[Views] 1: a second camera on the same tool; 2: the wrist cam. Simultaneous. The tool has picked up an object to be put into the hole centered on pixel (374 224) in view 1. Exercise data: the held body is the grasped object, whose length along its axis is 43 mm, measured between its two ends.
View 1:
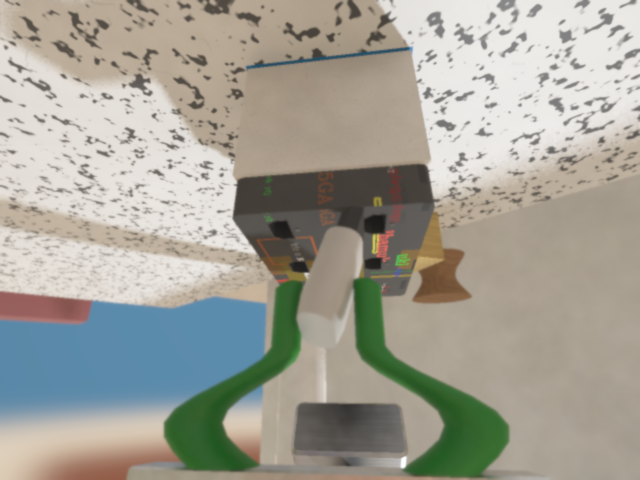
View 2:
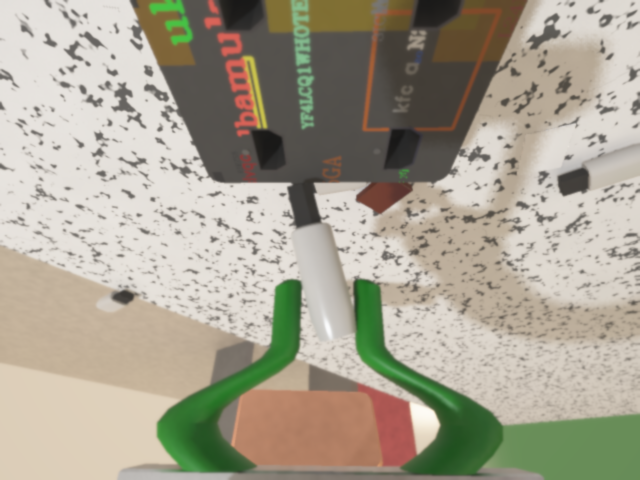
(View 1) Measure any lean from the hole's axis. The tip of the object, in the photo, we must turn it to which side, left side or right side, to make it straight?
left

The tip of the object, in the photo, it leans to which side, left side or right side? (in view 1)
right

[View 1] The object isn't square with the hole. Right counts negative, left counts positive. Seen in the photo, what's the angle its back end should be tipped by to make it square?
-14°

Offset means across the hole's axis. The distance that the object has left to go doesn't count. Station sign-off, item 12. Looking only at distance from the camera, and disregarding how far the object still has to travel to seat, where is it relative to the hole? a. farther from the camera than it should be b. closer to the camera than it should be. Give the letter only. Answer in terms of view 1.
b

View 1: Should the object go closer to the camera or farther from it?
Farther

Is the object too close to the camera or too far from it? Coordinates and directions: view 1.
Too close

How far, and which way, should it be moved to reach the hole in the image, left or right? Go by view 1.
7 mm right

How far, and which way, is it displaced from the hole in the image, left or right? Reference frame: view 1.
7 mm left

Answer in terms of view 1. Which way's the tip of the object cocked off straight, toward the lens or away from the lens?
Away
